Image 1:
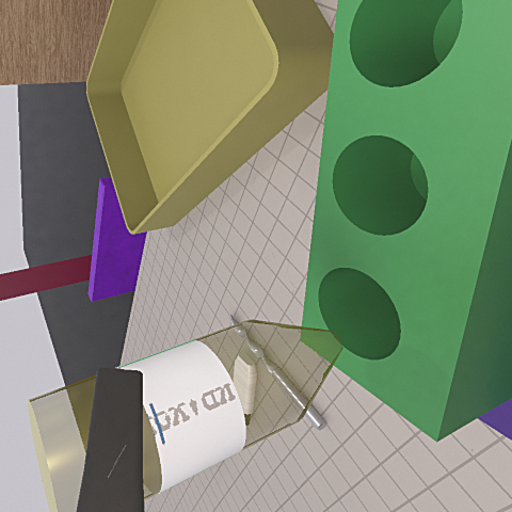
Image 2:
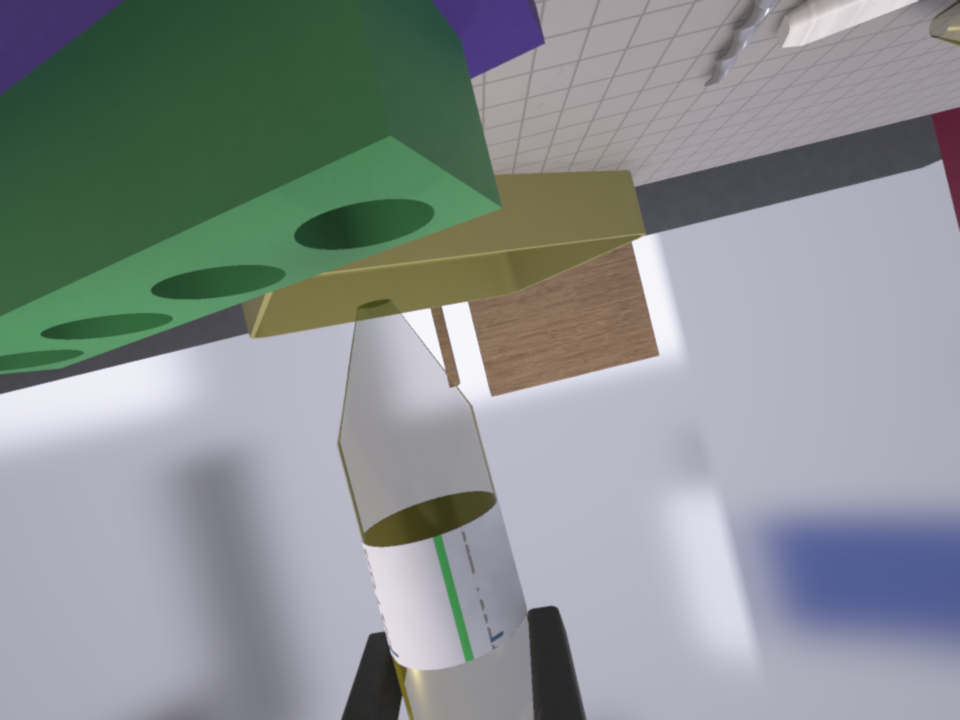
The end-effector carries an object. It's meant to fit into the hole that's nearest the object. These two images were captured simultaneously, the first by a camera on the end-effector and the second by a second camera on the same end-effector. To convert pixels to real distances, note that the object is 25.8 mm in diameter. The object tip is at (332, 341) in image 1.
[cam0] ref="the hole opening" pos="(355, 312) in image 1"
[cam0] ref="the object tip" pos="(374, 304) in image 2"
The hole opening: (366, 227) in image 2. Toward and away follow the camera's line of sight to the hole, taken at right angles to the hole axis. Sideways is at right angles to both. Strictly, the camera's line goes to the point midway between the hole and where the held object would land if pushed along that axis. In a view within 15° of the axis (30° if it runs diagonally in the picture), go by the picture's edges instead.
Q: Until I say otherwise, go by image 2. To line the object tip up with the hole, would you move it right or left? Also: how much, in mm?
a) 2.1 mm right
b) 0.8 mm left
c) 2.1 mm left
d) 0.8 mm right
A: a
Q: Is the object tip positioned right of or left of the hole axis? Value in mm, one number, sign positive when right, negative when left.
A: -2.1
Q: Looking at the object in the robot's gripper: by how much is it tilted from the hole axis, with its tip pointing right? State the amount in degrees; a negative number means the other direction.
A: -1
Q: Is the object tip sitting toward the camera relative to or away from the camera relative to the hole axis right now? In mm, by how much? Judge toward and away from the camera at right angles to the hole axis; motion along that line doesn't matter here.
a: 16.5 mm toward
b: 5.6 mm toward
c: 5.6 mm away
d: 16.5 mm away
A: b
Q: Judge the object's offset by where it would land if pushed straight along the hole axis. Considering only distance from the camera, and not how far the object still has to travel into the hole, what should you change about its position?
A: Move it farther from the camera
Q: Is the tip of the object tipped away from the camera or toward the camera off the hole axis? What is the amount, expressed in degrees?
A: 1° away
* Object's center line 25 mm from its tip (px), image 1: (262, 372)
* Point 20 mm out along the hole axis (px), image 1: (306, 330)
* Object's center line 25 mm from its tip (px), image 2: (408, 433)
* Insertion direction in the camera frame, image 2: [-0.24, -0.97, 0.00]
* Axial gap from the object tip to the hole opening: 16.2 mm
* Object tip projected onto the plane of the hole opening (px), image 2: (353, 220)
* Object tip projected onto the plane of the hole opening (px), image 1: (372, 326)
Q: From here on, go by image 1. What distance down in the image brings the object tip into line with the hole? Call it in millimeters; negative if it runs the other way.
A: -5.0
